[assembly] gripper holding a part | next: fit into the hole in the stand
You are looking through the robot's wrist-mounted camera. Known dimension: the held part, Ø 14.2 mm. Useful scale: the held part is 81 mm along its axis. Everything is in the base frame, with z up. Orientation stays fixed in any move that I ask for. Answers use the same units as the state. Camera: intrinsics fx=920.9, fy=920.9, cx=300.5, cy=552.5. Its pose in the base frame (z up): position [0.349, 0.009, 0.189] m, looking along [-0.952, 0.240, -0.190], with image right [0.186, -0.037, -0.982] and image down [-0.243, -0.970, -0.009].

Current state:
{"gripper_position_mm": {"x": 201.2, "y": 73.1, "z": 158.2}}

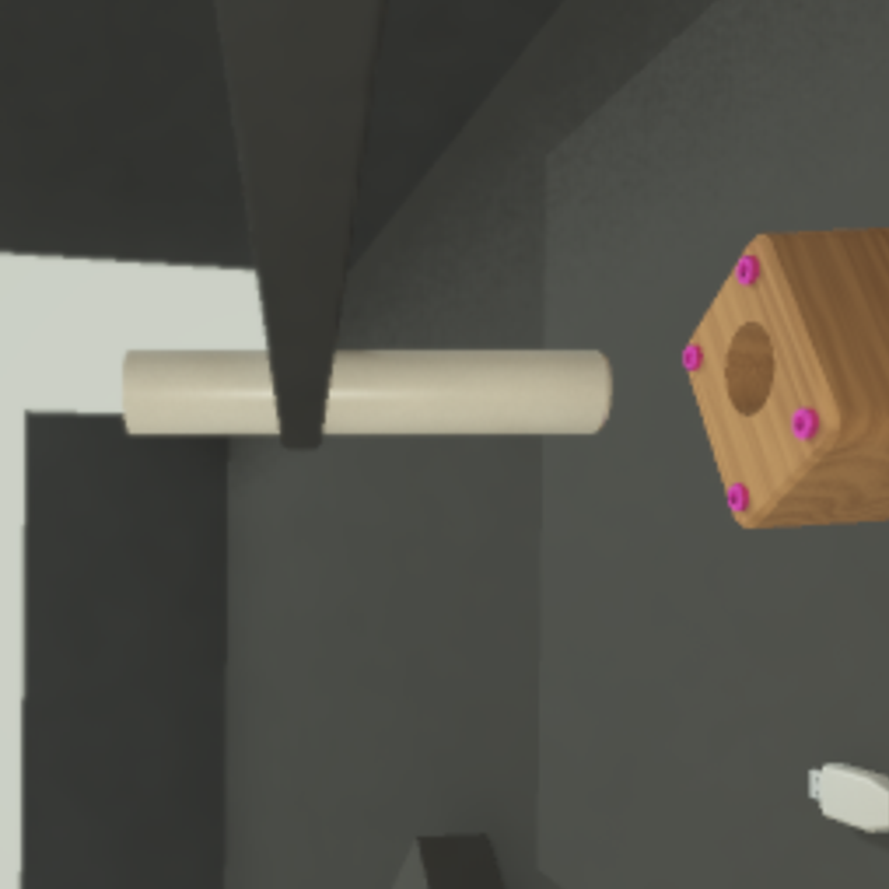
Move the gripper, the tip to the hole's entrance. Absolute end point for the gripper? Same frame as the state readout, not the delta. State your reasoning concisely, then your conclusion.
Now at {"x": 201.2, "y": 73.1, "z": 158.2}
Move by {"x": 4.3, "y": 3.6, "z": -26.5}
x: 201.2 + 4.3 = 205.5
y: 73.1 + 3.6 = 76.7
z: 158.2 - 26.5 = 131.7
Final answer: {"x": 205.5, "y": 76.7, "z": 131.7}
